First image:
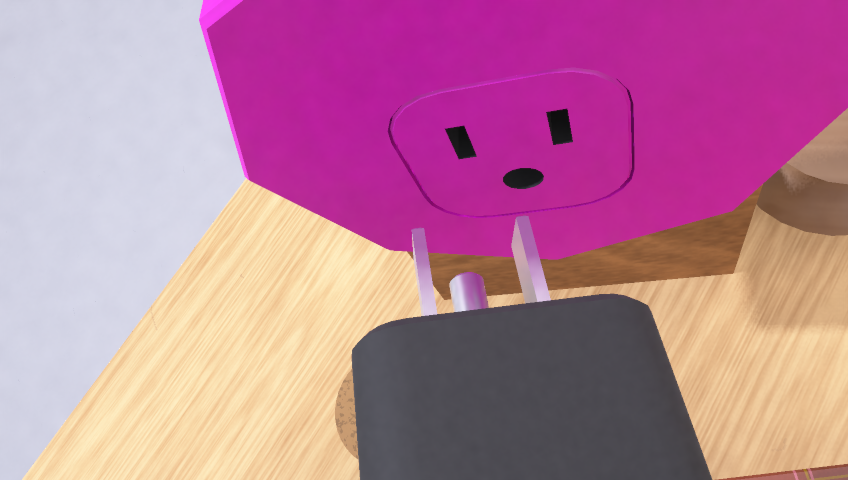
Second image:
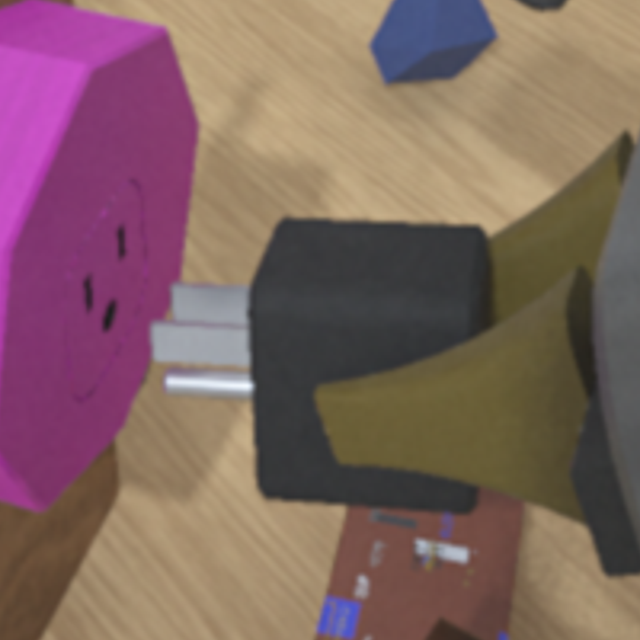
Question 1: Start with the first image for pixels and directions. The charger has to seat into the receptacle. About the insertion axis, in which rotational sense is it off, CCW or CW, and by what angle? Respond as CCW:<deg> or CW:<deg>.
CW:16.2

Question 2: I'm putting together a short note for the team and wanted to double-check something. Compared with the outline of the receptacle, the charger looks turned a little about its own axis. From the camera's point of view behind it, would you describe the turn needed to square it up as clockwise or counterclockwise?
Counterclockwise

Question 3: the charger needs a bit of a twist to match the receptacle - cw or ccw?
ccw

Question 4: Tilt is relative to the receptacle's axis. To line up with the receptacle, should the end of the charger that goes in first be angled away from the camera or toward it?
toward

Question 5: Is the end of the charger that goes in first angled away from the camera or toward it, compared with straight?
away

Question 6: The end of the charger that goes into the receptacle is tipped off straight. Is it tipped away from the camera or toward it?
away

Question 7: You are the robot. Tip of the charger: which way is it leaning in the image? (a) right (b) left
b

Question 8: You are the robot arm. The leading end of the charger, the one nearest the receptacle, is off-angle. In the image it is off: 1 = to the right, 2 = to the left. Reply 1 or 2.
2

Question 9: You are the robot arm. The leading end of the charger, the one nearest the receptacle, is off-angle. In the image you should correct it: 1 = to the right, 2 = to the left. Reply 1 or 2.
1

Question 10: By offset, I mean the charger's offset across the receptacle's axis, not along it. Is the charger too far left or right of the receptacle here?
left

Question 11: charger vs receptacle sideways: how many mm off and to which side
6.9 mm, left

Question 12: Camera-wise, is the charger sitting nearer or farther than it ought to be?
farther
